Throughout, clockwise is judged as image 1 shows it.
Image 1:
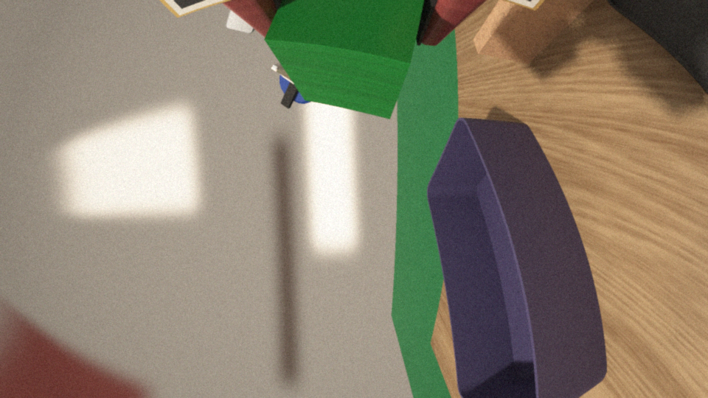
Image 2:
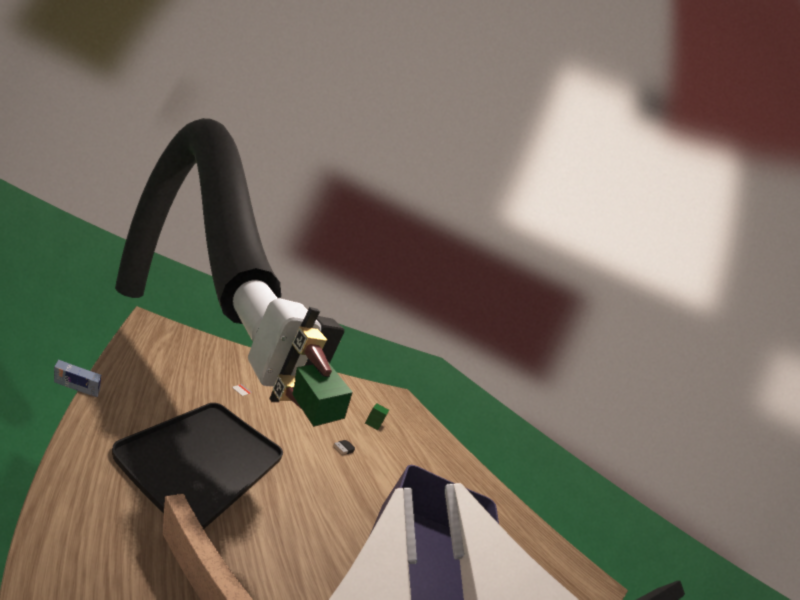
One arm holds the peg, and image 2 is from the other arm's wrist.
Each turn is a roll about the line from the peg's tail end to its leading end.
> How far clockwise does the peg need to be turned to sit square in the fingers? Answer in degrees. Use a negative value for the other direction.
-15
